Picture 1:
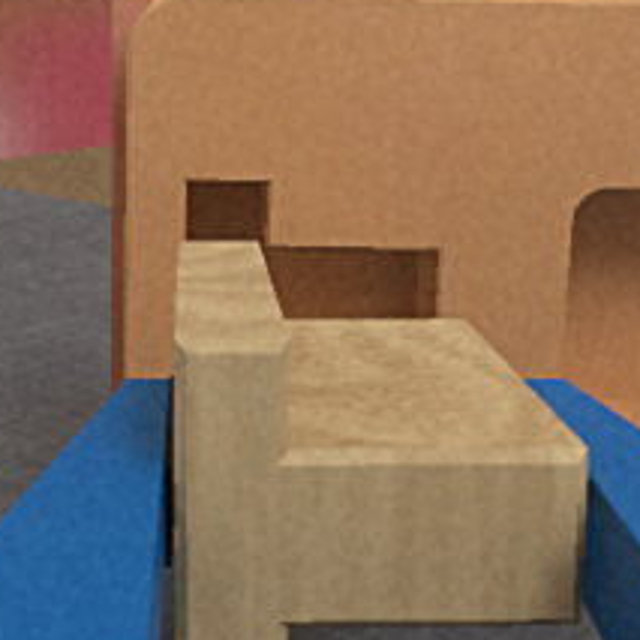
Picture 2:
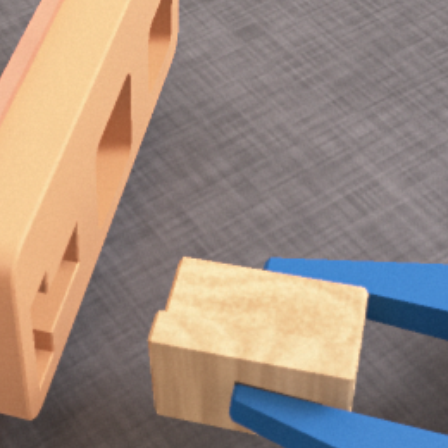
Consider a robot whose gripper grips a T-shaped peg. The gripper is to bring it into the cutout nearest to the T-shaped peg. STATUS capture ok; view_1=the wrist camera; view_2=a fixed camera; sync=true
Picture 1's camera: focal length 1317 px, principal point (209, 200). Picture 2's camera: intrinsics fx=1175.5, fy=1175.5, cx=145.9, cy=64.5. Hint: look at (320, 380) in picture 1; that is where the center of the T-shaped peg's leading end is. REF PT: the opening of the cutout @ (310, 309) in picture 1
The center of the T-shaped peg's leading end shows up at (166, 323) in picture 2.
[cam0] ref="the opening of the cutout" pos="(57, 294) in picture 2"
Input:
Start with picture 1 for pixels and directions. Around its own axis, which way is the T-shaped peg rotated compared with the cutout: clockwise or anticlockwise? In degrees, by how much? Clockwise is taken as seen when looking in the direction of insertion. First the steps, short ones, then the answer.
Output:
Across its leading end, its midline runs from (187, 380) to (453, 379)
Matched to the cutout, that would run from (187, 378) to (453, 382)
So it's rolled about 1° anticlockwise
=> 1° anticlockwise

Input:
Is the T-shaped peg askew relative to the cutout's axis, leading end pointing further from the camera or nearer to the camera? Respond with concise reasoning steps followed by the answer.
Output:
Leading end at (320, 380)
30 mm back along its center line: (352, 465)
If it were straight, that would be at (349, 482)
The difference has a component of 14.9 px nearer to the camera
At about 10.18 px/mm, that's 14.9 / 10.18 = 1.5 mm
Its back end leans asin(1.5 / 30) = 3° that way, so its leading end points further from the camera
=> Further

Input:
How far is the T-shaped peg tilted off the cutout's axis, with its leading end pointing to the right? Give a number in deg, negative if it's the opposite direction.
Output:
-1
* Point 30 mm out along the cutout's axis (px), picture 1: (331, 378)
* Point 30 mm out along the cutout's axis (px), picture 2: (169, 319)
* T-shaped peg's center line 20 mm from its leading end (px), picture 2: (243, 338)
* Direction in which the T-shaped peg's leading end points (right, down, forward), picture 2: [-0.97, -0.13, 0.22]
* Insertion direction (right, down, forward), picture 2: [-0.97, -0.18, 0.19]
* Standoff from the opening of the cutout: 29.5 mm
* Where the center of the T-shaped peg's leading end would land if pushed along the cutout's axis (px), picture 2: (56, 299)
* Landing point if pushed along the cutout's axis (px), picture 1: (301, 312)

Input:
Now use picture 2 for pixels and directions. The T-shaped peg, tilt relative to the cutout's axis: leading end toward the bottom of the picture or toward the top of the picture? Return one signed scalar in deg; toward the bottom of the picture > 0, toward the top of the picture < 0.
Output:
2

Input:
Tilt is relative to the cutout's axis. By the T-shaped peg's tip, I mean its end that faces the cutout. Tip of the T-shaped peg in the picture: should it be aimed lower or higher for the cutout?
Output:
higher
